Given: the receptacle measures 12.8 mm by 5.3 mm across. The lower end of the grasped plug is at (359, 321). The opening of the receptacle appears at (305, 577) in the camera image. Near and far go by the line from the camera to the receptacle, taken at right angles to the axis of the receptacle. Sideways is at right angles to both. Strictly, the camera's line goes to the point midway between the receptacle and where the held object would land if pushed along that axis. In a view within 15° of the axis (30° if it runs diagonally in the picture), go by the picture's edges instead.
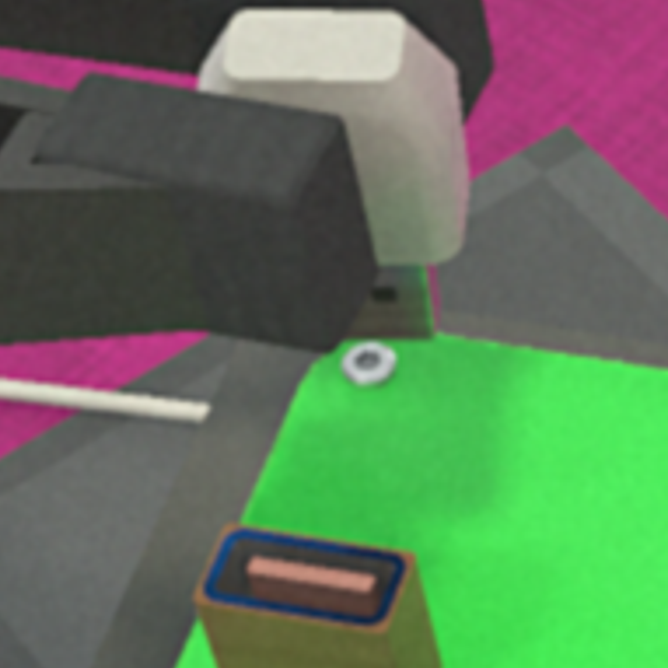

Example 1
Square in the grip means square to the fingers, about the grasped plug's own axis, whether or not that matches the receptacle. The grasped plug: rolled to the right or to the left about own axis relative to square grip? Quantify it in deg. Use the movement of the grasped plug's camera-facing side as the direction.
Right, 16°

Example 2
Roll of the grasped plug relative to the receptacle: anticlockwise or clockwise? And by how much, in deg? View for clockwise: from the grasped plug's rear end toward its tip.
Anticlockwise, 13°

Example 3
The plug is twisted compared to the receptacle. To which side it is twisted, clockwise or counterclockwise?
Counterclockwise

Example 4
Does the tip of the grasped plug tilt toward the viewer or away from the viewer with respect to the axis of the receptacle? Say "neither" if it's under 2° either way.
neither

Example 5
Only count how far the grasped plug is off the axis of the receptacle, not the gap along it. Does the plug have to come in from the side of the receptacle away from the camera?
Yes

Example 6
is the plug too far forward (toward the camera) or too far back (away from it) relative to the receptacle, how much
too far back, 16.8 mm

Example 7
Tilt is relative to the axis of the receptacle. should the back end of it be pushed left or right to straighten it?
left

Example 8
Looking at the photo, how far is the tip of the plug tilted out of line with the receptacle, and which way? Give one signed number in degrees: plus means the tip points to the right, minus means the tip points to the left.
-3°

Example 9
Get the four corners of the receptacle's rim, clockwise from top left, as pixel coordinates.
(236, 537), (397, 563), (374, 618), (212, 592)

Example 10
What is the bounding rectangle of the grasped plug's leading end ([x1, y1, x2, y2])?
[277, 298, 441, 343]

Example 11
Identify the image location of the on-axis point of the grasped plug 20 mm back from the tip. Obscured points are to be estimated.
(330, 143)

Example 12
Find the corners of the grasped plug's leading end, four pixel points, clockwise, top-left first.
(284, 298), (441, 300), (435, 343), (277, 342)

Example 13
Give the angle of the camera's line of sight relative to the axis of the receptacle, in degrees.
38°

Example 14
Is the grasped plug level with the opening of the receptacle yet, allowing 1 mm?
No

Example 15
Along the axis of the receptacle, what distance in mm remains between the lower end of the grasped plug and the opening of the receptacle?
7.9 mm

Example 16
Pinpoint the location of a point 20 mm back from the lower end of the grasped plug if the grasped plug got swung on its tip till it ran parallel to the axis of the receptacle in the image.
(316, 148)

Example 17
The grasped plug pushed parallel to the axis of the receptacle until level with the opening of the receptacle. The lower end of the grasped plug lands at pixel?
(375, 384)
